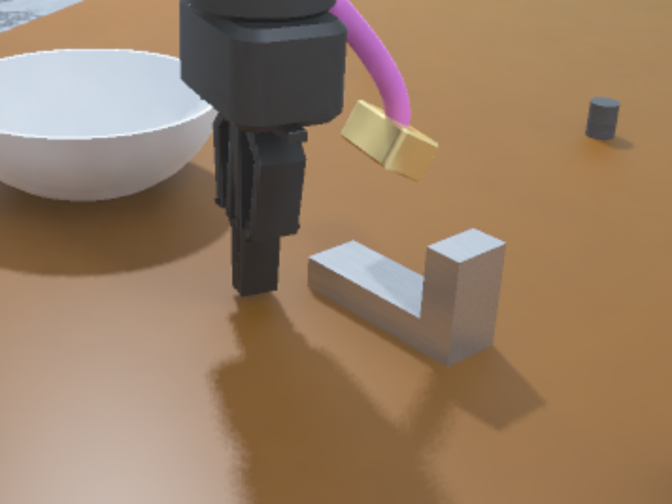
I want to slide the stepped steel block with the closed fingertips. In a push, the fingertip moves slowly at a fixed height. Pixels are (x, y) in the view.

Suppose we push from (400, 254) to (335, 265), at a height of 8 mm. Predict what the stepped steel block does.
It slides, and turns counterclockwise by about 20° (seen from above).

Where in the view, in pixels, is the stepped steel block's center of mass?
(416, 293)

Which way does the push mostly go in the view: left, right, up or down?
left
